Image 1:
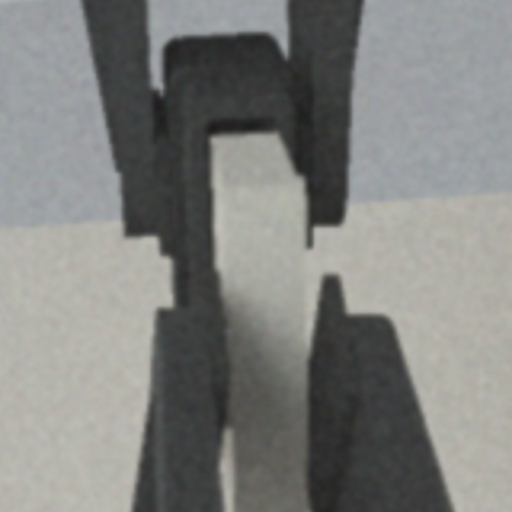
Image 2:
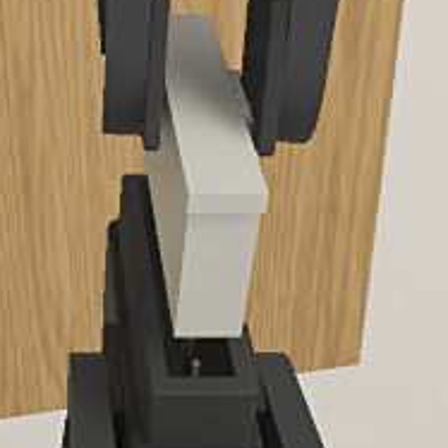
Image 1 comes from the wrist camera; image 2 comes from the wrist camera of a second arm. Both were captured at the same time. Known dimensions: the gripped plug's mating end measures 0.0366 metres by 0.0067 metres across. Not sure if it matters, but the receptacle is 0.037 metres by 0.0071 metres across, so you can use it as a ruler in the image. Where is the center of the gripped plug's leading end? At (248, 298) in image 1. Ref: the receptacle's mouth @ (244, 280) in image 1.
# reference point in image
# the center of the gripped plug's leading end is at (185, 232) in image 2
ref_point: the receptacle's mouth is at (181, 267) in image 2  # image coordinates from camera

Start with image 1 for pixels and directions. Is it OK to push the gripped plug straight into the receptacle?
Yes. It's lined up and straight, so push it straight in.

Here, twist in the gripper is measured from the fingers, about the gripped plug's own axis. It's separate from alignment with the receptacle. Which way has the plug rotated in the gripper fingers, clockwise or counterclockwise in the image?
Counterclockwise
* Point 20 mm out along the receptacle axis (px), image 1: (264, 361)
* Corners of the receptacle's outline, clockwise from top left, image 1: (205, 120), (273, 116), (279, 427), (216, 431)
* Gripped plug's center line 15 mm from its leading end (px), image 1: (264, 362)
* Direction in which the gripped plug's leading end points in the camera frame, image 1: [0.00, -0.33, 0.94]
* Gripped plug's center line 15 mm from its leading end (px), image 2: (198, 118)
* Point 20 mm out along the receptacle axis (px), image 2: (197, 119)
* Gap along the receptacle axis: 5.2 mm
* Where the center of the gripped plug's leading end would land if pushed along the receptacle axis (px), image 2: (181, 267)
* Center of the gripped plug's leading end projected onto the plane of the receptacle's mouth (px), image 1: (243, 279)
